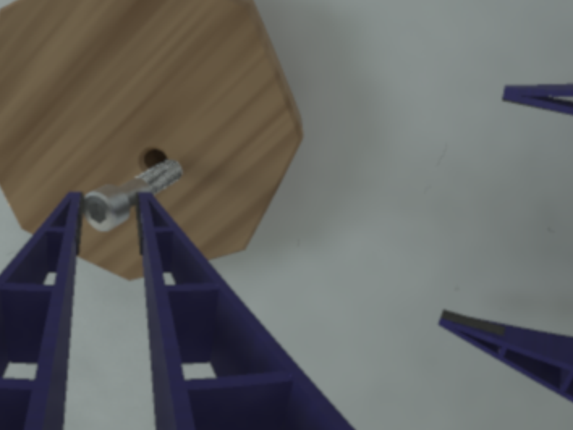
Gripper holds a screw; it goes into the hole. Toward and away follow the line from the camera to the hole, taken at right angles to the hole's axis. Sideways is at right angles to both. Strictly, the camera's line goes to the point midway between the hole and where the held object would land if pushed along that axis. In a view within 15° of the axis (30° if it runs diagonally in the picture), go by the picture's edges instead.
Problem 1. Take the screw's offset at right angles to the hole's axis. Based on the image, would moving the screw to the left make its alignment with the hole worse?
No
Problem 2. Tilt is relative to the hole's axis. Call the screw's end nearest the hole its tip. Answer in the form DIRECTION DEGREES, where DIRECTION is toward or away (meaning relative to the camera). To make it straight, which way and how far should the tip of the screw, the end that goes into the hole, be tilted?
away 9
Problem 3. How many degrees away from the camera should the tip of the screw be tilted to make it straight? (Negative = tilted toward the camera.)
9°
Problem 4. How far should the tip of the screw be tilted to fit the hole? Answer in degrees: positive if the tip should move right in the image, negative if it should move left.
-20°
